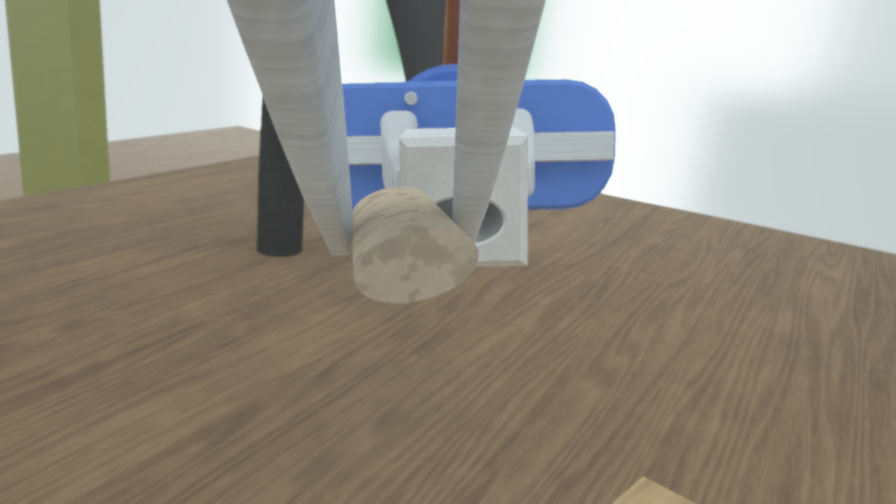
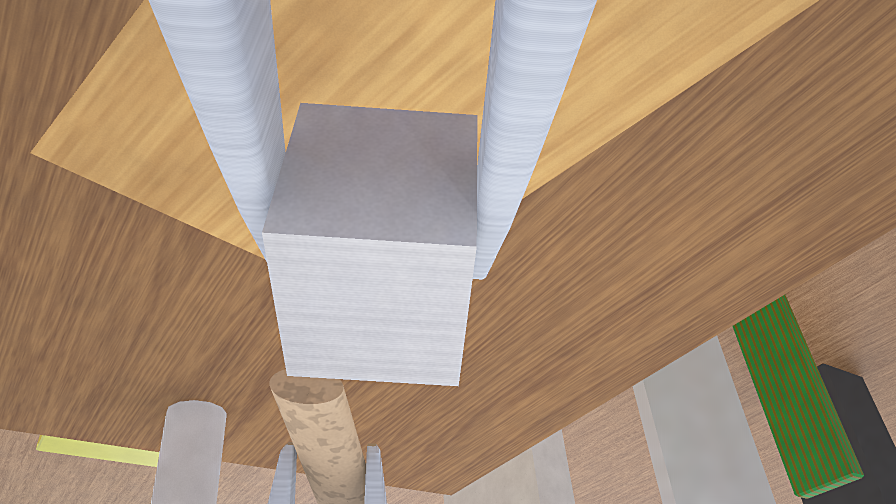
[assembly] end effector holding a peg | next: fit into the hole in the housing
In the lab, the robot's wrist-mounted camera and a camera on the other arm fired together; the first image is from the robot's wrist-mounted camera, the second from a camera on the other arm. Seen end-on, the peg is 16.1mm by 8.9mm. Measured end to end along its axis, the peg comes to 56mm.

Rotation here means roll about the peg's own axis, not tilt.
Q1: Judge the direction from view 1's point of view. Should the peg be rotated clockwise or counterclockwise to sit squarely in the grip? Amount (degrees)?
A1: Clockwise, 15 degrees

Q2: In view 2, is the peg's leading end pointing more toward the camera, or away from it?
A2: Toward

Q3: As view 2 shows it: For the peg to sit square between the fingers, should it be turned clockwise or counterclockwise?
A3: Counterclockwise

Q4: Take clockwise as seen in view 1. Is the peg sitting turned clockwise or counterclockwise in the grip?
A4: Counterclockwise
